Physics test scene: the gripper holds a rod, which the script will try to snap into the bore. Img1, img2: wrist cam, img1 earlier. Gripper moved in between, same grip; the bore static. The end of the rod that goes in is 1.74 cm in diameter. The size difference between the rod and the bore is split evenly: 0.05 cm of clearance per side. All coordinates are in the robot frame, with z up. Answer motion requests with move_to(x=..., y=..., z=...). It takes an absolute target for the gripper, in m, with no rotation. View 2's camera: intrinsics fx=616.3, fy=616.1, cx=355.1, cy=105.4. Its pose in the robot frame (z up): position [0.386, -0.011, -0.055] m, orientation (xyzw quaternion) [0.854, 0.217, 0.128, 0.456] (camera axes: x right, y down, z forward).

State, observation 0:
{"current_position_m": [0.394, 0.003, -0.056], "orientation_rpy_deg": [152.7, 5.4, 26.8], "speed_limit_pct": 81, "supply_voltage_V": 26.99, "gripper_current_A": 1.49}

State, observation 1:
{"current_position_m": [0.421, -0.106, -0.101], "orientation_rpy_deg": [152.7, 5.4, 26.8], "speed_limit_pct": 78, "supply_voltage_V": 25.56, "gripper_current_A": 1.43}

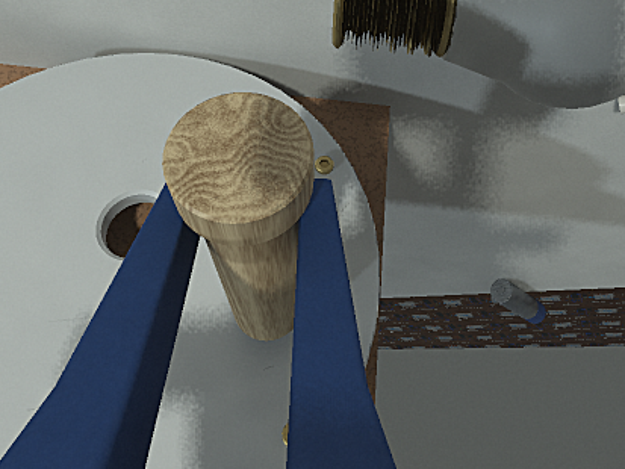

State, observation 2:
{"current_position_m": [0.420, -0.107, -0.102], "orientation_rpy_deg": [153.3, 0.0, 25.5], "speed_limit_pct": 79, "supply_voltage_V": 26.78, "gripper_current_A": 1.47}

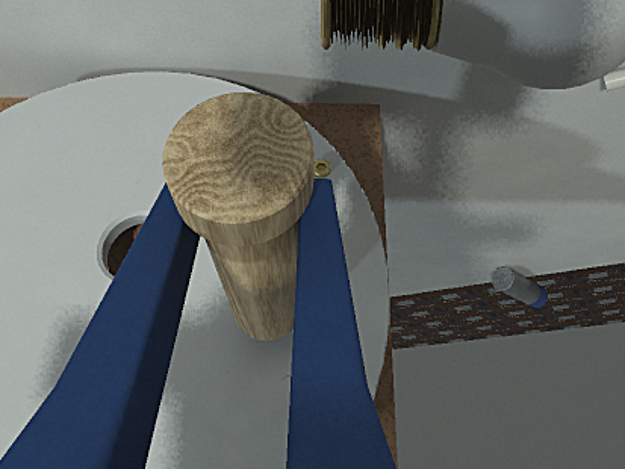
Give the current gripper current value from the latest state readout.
1.47 A
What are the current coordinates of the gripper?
[0.420, -0.107, -0.102]
